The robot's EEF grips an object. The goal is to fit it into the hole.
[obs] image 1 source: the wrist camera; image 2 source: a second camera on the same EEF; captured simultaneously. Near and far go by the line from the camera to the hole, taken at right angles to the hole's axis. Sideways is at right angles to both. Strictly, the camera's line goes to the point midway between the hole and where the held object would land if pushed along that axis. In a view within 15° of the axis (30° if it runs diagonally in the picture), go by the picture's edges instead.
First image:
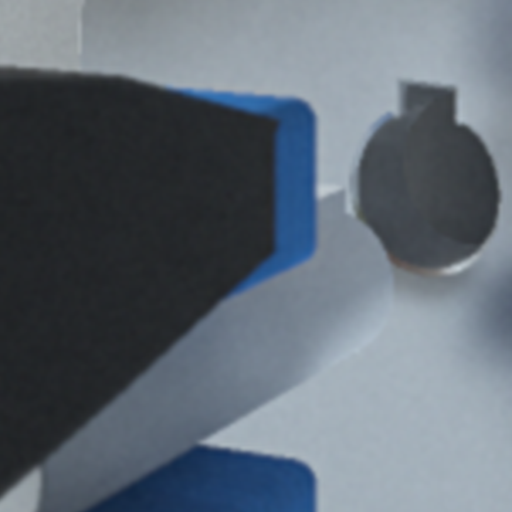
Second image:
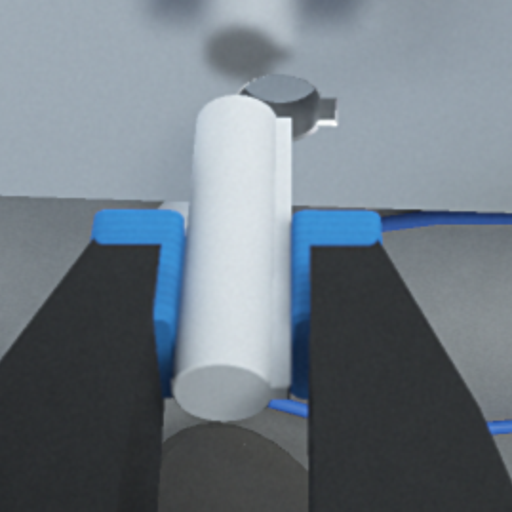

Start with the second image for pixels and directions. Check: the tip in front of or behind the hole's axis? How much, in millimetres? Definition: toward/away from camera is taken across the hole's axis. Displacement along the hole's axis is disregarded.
3.8 mm in front
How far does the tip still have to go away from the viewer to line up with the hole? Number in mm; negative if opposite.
3.8
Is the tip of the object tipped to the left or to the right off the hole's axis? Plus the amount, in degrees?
0 degrees
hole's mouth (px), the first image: (424, 190)
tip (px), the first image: (331, 280)
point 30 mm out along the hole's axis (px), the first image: (199, 296)
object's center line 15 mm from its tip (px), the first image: (216, 338)
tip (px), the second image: (237, 124)
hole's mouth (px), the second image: (279, 109)
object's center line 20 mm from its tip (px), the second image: (230, 243)
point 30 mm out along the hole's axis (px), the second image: (276, 286)
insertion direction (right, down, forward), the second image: [0.00, -0.62, 0.78]
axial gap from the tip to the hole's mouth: 7.0 mm
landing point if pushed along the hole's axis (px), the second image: (239, 87)
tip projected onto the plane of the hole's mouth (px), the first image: (378, 256)
